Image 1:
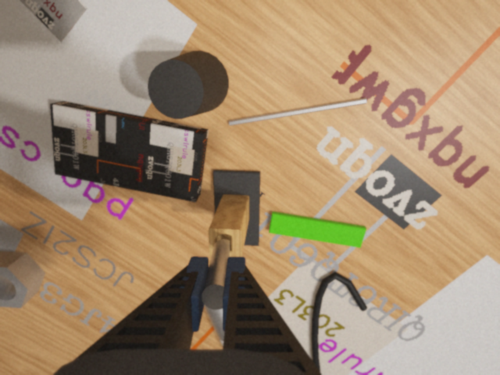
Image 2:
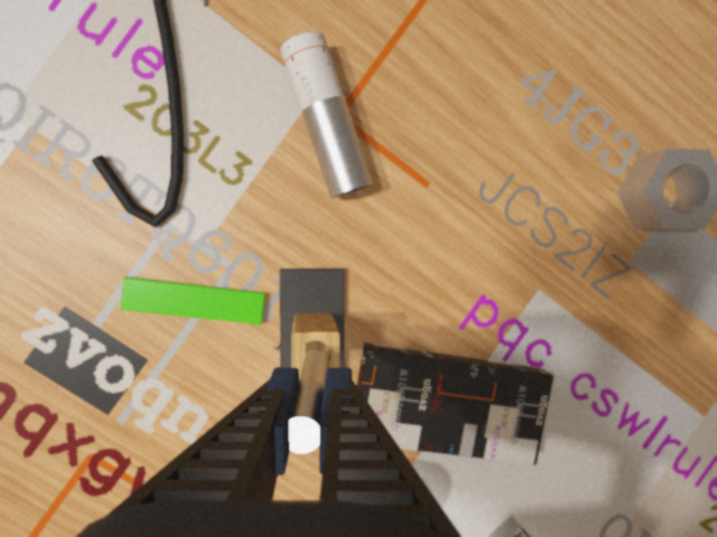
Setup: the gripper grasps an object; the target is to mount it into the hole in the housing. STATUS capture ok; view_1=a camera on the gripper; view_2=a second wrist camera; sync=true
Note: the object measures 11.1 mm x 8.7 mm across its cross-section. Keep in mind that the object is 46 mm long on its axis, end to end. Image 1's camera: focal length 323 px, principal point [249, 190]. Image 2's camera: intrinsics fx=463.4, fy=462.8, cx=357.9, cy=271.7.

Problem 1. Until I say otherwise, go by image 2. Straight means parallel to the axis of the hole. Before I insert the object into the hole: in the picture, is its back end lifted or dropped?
Dropped
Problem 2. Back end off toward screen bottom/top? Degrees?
Toward screen bottom, 9.2°
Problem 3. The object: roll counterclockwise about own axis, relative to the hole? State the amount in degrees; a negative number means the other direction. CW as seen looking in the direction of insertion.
0.0
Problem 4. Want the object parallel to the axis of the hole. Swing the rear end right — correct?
yes
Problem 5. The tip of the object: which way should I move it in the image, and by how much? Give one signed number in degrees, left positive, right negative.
5.7°
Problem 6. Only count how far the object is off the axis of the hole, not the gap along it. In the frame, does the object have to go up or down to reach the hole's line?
It has to go up in the frame.
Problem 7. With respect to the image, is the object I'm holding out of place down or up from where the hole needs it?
down
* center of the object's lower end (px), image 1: [223, 248]
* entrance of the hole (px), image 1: [225, 243]
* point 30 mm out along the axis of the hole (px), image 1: [214, 278]
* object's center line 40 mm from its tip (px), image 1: [217, 288]
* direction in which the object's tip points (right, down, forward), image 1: [-0.01, -0.23, 0.97]
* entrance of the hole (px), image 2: [315, 355]
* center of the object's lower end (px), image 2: [314, 363]
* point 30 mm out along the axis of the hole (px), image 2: [317, 379]
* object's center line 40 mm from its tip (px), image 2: [303, 422]
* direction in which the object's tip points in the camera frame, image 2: [-0.01, -0.23, 0.97]
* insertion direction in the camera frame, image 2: [-0.11, -0.07, 0.99]
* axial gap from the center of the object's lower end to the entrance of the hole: 7.1 mm
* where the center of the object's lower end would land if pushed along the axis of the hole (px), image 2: [314, 358]
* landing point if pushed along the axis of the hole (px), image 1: [225, 241]
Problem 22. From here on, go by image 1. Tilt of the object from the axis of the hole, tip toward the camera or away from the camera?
away
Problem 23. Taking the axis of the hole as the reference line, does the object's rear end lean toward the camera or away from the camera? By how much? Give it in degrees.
toward, 10.4°
